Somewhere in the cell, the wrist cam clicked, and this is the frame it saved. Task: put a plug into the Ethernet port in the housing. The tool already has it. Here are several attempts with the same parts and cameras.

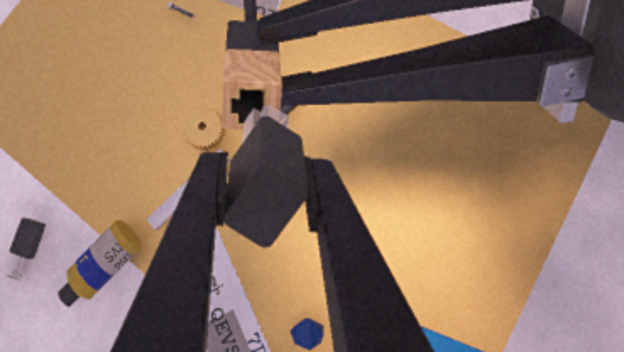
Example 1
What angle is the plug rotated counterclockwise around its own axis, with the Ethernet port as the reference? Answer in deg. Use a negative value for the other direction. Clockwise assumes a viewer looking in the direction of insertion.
-30
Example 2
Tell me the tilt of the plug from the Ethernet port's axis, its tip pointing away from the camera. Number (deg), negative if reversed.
15
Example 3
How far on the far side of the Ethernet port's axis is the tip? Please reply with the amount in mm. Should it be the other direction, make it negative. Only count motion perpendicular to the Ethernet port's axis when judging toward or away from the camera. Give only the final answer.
2.8
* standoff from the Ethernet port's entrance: 4.5 mm

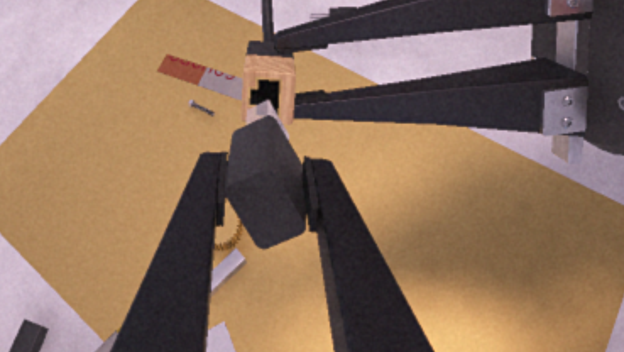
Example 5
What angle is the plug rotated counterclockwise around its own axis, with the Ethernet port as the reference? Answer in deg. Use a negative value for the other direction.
32
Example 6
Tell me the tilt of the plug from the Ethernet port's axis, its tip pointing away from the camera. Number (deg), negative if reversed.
-3
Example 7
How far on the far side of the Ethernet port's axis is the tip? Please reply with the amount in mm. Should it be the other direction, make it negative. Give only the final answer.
-1.5
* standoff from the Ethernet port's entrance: 21.1 mm

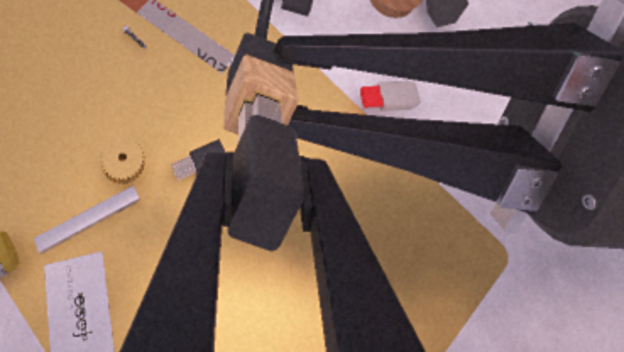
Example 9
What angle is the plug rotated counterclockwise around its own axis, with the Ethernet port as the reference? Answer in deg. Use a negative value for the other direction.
0
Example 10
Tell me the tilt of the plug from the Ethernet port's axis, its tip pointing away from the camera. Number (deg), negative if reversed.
0
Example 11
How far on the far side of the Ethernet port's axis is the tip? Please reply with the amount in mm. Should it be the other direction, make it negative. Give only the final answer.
-0.1
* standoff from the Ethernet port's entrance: 0.7 mm

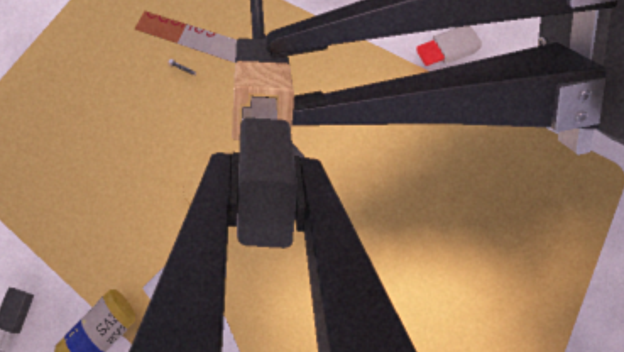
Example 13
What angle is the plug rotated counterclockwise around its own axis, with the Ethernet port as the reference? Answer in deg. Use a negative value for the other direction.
0
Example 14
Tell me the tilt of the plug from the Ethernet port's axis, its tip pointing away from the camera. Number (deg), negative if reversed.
0
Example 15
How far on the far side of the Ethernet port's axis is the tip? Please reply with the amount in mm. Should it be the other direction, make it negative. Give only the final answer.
0.0
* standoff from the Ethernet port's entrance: 0.2 mm

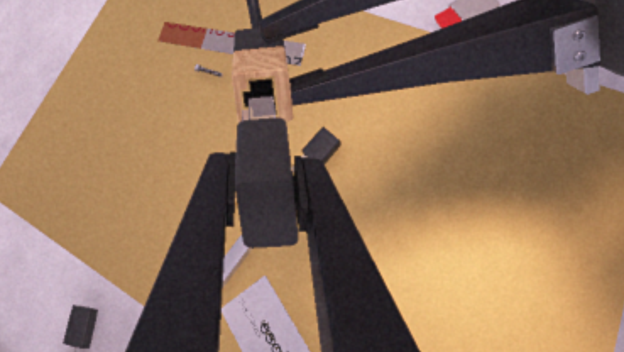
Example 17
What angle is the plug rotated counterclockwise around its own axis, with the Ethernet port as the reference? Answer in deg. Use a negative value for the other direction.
0
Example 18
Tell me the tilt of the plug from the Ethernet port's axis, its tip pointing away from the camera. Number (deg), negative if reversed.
0
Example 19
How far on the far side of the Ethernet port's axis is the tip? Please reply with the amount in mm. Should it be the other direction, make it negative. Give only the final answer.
0.1
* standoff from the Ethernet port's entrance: 10.0 mm

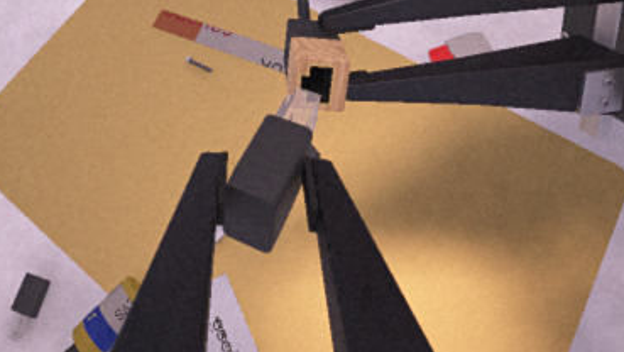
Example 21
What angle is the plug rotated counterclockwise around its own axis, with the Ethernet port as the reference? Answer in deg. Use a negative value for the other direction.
-2
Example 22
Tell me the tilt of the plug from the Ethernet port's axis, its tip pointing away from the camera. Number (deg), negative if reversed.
-7
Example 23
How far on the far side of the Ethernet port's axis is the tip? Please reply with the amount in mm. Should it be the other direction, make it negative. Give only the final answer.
-3.4
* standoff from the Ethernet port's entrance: 17.9 mm

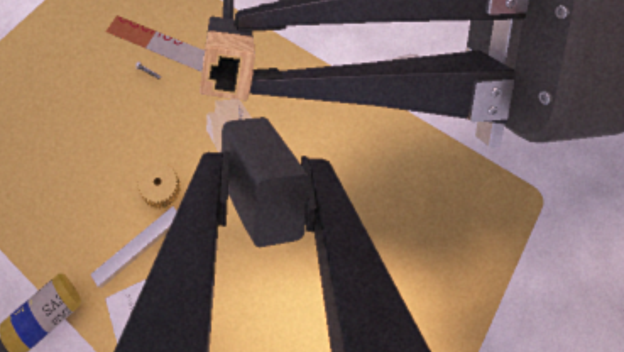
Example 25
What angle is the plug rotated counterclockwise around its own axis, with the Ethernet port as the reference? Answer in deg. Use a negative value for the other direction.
6
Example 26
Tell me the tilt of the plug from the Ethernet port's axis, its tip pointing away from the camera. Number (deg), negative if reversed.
-2
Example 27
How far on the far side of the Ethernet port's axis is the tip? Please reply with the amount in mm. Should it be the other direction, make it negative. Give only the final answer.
0.0
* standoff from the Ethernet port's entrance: 30.6 mm

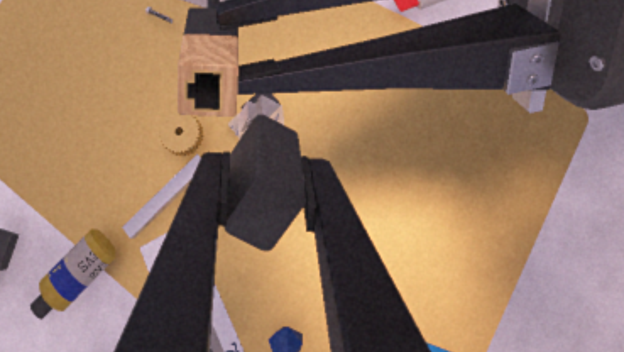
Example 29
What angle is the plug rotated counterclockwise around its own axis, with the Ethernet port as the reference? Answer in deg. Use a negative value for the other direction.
-27
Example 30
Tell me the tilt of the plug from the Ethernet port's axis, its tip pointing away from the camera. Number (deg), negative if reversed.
7
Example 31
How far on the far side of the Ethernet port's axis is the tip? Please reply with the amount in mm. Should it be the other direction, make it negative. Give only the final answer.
6.7
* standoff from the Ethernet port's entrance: 1.2 mm
